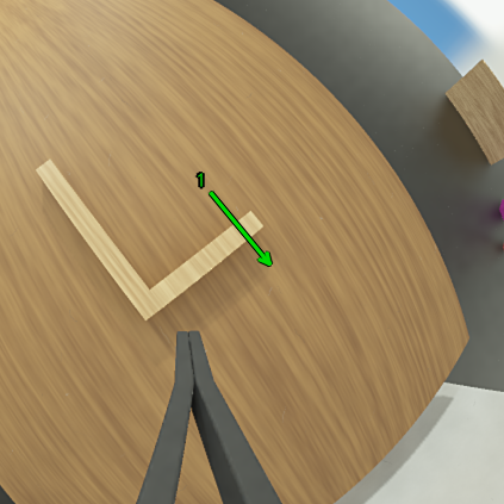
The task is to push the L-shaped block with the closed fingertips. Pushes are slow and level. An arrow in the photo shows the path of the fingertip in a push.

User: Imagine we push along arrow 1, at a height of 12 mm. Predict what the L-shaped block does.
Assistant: It slides, and turns clockwise by about 25° (seen from above).
